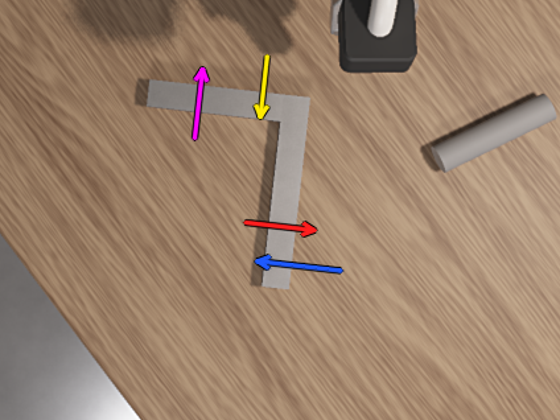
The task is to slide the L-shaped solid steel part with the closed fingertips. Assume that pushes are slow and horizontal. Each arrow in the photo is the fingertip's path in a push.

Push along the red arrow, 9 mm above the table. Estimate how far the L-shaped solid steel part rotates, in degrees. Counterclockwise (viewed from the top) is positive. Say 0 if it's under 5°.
25
